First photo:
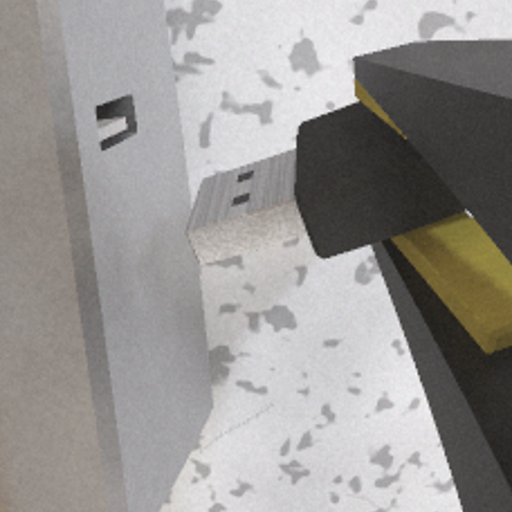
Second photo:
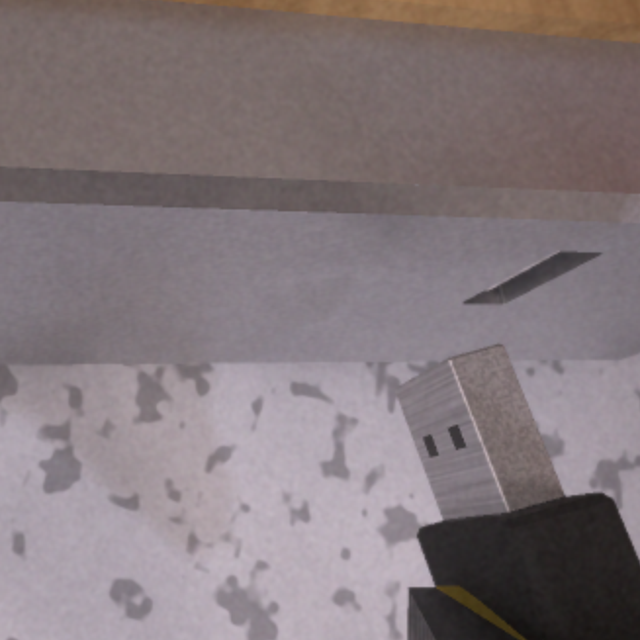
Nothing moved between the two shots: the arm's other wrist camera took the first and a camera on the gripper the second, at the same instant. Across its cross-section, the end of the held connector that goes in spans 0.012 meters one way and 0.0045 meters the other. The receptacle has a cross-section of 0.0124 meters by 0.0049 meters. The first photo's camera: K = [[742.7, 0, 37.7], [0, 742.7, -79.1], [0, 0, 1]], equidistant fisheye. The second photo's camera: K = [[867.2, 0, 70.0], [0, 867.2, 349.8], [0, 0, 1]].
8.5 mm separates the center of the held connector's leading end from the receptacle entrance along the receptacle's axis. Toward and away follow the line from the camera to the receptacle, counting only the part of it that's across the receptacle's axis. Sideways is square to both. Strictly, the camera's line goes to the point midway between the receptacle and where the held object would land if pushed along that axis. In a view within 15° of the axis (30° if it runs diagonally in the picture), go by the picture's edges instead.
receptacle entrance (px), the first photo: [117, 120]
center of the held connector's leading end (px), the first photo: [200, 220]
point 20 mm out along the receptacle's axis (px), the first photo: [296, 98]
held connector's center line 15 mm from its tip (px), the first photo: [334, 178]
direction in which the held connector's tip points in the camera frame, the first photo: [-0.85, 0.39, 0.36]
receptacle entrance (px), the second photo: [527, 280]
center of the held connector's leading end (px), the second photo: [444, 366]
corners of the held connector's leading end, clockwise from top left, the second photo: [392, 388], [447, 357], [504, 341], [441, 374]
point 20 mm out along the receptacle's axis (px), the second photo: [581, 506]
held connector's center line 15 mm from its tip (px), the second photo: [515, 549]
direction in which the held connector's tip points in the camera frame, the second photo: [-0.26, -0.94, 0.23]
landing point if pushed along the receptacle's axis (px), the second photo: [424, 269]
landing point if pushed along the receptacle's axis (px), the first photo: [125, 224]
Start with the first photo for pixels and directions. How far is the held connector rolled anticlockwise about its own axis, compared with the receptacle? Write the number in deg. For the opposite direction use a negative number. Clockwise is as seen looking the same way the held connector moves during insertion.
14
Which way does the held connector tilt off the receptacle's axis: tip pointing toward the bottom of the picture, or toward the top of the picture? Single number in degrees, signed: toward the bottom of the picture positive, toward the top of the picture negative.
11
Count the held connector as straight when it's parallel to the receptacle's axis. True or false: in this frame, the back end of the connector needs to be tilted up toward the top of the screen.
False
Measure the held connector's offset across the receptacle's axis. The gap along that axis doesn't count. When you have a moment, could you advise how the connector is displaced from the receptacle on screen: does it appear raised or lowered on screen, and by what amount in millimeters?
Lowered, 11.8 mm
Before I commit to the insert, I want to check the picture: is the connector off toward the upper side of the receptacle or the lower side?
It's off toward the lower side in the picture.
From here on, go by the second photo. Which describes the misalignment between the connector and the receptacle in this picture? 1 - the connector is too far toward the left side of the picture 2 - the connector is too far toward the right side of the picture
1
